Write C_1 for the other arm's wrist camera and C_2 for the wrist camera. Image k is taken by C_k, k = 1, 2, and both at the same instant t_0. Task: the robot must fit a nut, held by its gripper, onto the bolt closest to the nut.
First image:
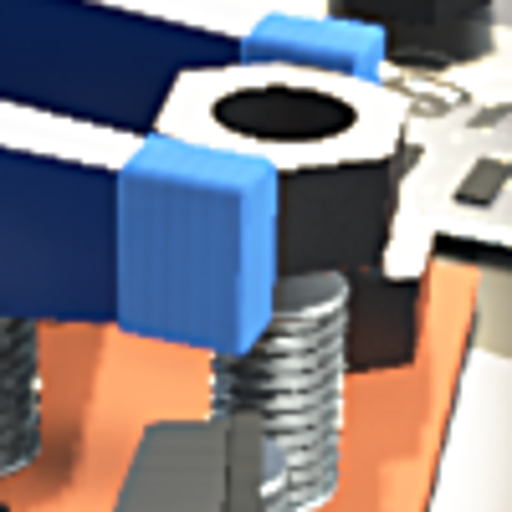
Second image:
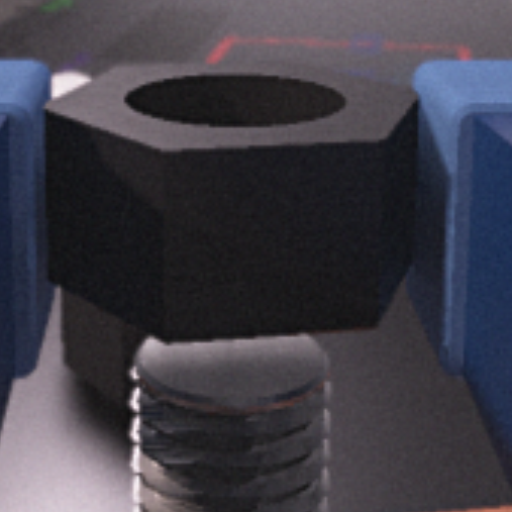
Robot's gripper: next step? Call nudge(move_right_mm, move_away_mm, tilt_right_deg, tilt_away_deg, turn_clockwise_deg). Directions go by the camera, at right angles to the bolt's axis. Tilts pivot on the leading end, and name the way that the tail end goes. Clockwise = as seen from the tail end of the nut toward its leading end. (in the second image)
nudge(-0.1, 0.3, 0, 0, 0)
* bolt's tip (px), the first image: (280, 282)
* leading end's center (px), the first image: (280, 224)
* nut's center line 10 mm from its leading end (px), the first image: (283, 143)
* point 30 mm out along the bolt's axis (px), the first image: (290, 36)
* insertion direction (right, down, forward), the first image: [-0.06, 0.84, 0.54]
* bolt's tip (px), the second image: (231, 354)
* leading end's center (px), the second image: (233, 268)
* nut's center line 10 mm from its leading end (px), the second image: (234, 144)
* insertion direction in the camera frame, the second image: [0.00, 0.98, 0.19]
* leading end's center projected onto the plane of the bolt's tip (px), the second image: (232, 356)
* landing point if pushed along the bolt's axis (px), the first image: (278, 282)
